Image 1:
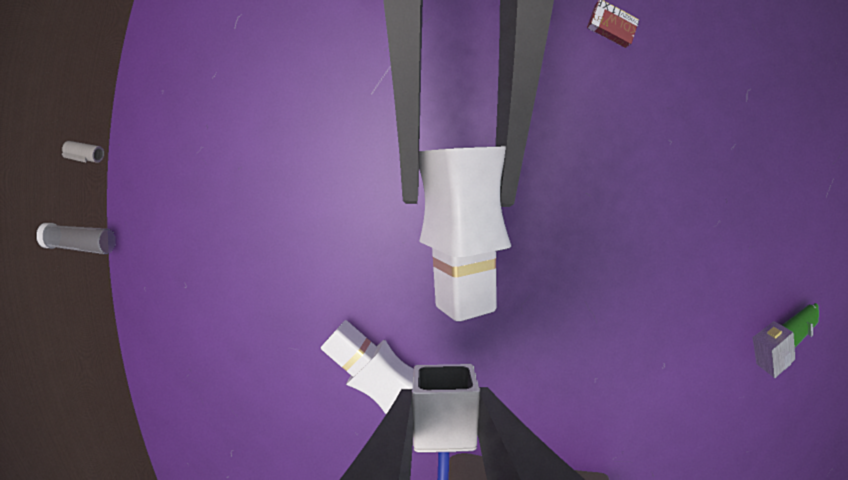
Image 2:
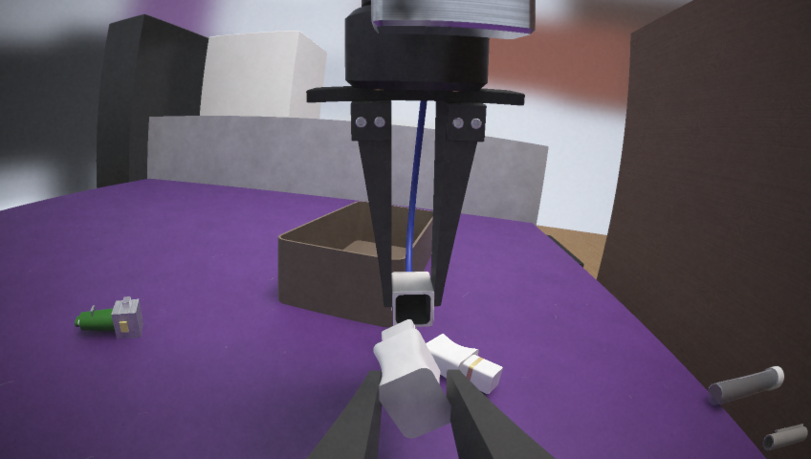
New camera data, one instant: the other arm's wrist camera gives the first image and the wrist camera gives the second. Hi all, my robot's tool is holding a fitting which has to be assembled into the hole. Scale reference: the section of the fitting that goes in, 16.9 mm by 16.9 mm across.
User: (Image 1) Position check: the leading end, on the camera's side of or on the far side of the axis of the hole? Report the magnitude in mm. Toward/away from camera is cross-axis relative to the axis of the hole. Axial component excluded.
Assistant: 0.7 mm to the far side
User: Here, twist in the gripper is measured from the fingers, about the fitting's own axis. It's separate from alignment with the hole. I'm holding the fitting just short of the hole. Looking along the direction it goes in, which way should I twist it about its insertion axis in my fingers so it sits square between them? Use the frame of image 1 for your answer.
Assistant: Clockwise
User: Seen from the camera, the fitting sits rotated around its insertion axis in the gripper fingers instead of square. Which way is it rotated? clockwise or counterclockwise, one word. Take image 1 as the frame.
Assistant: counterclockwise
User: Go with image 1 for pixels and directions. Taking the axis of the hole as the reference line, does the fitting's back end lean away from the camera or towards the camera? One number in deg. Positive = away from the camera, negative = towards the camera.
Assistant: -7.1
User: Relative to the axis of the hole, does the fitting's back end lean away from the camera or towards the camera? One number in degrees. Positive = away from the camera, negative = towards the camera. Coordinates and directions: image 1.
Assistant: -7.1
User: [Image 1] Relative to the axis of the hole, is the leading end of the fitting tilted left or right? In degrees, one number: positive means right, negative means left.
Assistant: 2.6
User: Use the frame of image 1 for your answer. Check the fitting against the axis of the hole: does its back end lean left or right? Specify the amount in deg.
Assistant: 2.6 degrees left
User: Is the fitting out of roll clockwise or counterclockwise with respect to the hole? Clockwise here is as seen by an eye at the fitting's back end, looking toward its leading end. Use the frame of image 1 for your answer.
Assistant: counterclockwise
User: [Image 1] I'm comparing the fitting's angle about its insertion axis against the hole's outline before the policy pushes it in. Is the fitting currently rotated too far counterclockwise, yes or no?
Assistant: Yes.
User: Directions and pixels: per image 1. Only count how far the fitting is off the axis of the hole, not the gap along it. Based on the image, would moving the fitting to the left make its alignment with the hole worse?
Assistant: No
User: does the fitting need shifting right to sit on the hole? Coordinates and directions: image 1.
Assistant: no
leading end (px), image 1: (465, 308)
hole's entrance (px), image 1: (444, 377)
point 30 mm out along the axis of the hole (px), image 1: (445, 301)
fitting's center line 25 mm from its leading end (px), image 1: (463, 240)
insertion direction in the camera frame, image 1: [0.01, 0.99, 0.11]
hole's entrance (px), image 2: (413, 310)
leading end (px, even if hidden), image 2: (402, 337)
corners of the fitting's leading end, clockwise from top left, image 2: (380, 331), (410, 318), (423, 343), (394, 356)
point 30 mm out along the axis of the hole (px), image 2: (417, 340)
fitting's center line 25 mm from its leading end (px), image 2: (407, 363)
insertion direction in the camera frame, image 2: [-0.05, -0.30, 0.95]
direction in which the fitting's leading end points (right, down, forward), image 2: [-0.11, -0.18, 0.98]
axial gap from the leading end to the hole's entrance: 27.3 mm
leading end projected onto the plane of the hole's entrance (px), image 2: (400, 310)
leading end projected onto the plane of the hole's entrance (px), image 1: (464, 376)
